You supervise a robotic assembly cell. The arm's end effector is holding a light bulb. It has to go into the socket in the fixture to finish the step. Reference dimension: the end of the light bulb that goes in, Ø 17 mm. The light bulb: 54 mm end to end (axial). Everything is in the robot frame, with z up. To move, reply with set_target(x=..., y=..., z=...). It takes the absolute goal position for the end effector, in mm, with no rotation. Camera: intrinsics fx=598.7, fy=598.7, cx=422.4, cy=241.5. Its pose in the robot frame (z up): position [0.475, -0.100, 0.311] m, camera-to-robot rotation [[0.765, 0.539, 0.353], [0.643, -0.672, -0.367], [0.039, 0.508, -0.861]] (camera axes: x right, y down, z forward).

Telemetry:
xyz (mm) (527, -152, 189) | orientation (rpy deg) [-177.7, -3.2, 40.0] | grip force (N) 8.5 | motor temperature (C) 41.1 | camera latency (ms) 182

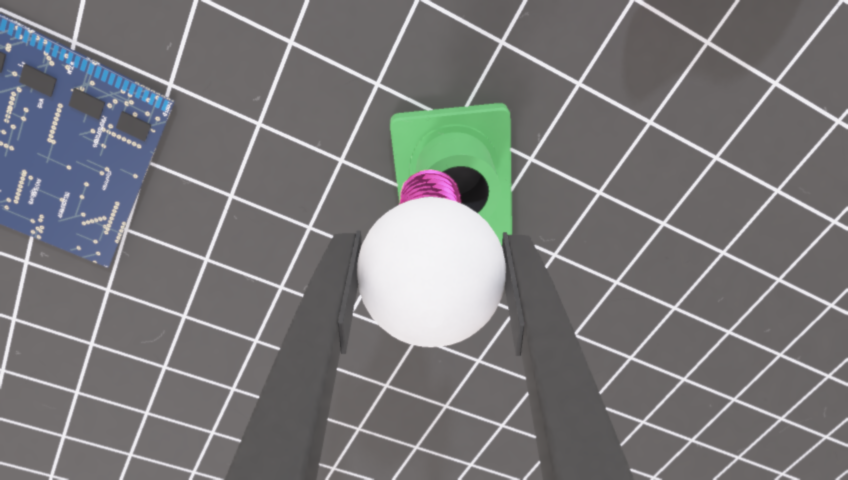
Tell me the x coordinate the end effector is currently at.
527 mm
